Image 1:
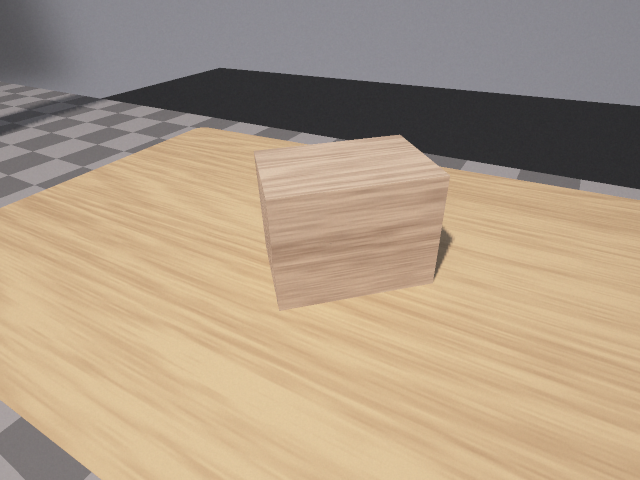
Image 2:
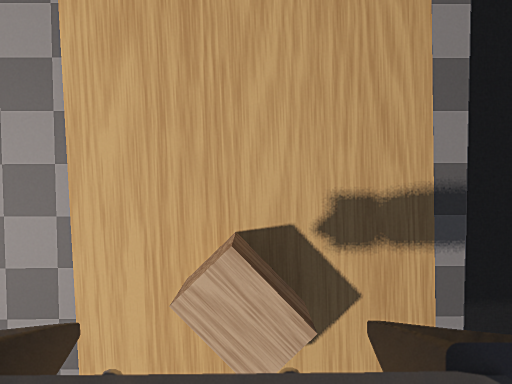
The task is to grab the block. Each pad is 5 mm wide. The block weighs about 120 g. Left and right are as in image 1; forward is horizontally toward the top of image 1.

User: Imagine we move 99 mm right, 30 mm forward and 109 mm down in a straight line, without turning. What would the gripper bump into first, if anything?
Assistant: The block
